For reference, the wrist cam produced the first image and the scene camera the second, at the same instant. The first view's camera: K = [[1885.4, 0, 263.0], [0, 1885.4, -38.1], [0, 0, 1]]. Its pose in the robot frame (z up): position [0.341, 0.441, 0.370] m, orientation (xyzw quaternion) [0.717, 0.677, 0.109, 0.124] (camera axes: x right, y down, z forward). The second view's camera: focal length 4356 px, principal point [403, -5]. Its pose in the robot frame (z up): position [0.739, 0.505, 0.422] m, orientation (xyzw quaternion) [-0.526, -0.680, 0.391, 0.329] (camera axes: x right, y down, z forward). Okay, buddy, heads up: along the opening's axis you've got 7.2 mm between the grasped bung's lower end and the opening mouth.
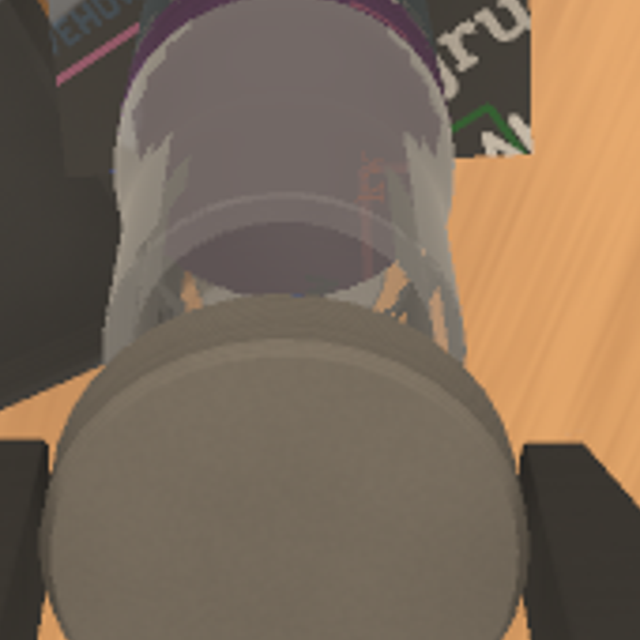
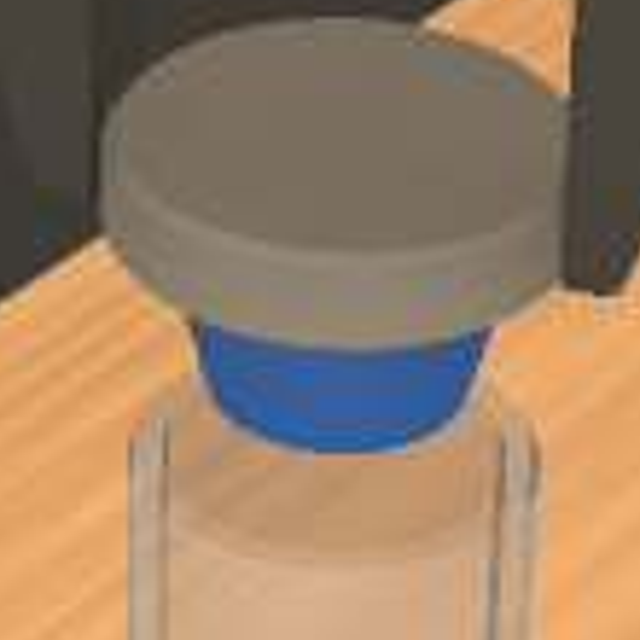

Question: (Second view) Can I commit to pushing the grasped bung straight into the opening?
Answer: Yes. It's lined up and straight, so slide it straight in.
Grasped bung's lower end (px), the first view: [284, 399]
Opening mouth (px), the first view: [284, 359]
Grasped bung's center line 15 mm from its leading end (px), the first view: [284, 492]
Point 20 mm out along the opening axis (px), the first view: [283, 478]
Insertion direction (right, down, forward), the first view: [0.01, -0.32, 0.95]
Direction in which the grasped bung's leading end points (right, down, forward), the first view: [0.01, -0.32, 0.95]
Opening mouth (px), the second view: [334, 449]
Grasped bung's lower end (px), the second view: [337, 379]
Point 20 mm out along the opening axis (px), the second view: [341, 252]
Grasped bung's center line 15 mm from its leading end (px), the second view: [342, 229]
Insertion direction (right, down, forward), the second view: [-0.04, 0.88, 0.48]
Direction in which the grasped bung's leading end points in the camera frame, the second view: [-0.04, 0.88, 0.48]
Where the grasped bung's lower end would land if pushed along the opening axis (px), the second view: [334, 449]
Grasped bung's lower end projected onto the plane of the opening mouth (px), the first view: [284, 358]
